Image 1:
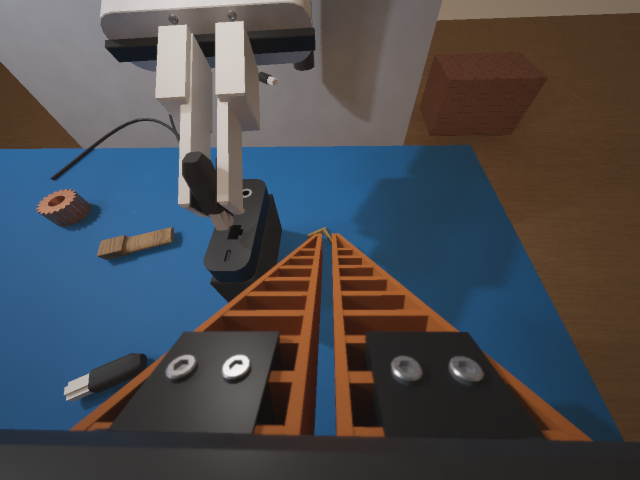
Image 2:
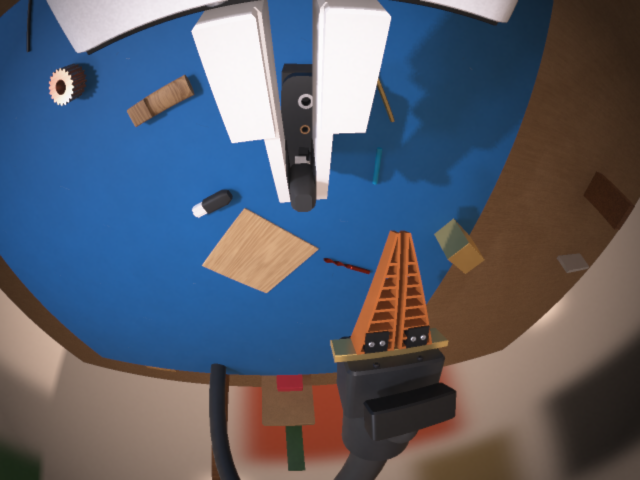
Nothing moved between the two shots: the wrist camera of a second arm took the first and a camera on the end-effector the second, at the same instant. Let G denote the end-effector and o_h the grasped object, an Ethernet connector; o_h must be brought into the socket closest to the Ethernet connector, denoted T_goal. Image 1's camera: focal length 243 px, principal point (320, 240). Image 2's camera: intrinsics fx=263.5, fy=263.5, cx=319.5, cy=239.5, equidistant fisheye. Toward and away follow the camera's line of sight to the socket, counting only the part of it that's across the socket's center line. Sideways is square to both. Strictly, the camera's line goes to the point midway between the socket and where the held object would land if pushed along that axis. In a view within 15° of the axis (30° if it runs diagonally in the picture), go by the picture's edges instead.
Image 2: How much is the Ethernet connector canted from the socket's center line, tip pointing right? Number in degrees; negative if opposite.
-0.3
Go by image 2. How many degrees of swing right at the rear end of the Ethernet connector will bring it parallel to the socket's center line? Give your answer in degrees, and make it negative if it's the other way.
-0.3
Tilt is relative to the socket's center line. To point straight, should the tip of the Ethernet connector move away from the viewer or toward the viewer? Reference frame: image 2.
toward
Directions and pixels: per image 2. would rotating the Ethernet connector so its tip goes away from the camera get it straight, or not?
no
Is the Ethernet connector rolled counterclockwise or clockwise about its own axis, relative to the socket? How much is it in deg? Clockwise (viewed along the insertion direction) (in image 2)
2.8° counterclockwise
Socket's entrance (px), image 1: (234, 232)
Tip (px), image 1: (224, 223)
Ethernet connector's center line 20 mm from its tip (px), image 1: (212, 199)
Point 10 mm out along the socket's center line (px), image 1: (229, 222)
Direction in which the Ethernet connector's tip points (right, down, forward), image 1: [0.04, 0.64, 0.76]
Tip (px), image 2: (300, 164)
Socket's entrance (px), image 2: (304, 155)
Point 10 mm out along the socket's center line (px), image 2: (304, 162)
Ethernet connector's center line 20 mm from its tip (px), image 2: (301, 178)
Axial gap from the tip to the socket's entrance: 11 mm
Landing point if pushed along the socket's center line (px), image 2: (300, 157)
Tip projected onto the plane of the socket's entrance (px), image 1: (230, 233)
